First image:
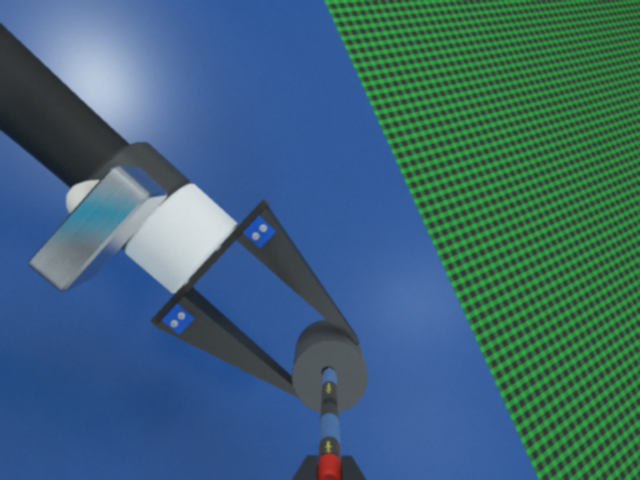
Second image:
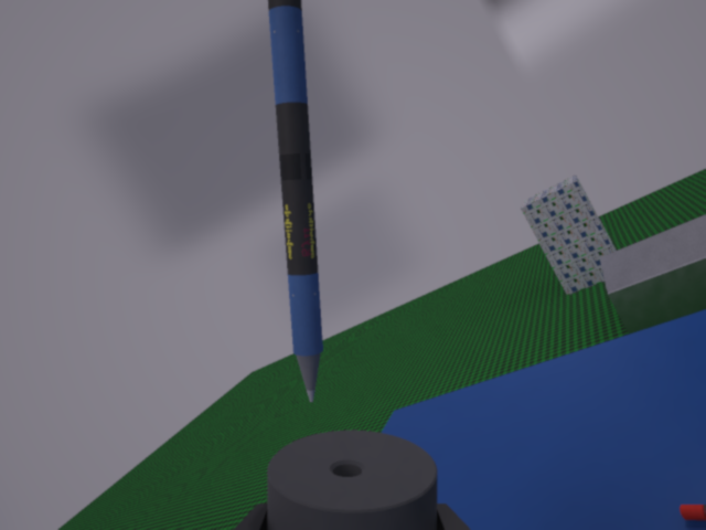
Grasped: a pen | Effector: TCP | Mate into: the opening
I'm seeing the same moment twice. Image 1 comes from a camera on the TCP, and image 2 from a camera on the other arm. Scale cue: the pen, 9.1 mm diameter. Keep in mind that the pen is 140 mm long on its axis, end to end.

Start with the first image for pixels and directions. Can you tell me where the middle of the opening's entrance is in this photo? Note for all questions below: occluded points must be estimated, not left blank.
(328, 373)
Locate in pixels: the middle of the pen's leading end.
(329, 368)
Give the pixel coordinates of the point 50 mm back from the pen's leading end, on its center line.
(329, 394)
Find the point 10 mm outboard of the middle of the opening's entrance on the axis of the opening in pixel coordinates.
(328, 379)
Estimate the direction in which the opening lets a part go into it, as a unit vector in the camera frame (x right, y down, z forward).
[-0.01, -0.11, 0.99]
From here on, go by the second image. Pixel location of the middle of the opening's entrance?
(347, 468)
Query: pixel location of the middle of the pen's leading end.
(311, 401)
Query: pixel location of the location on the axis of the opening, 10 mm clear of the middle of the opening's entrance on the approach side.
(347, 438)
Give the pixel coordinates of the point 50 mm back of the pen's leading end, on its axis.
(300, 239)
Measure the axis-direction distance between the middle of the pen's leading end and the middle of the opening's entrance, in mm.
26.0 mm
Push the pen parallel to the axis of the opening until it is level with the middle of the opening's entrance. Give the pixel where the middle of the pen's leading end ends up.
(311, 483)
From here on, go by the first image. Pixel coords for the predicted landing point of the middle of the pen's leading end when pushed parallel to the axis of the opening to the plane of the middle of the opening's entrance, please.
(328, 354)
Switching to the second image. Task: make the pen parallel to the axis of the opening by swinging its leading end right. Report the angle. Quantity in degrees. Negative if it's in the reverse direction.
-3
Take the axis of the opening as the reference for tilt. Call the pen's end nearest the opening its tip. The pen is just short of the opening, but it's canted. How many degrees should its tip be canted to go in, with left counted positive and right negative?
+3°
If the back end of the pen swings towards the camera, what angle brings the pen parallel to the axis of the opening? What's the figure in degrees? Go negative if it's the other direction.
-5
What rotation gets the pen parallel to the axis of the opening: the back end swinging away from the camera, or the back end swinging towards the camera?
away
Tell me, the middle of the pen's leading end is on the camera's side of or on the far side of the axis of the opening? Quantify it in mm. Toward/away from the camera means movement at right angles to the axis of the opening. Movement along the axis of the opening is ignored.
camera's side, 9.5 mm
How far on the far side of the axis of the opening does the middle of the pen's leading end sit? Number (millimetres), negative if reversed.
-9.5
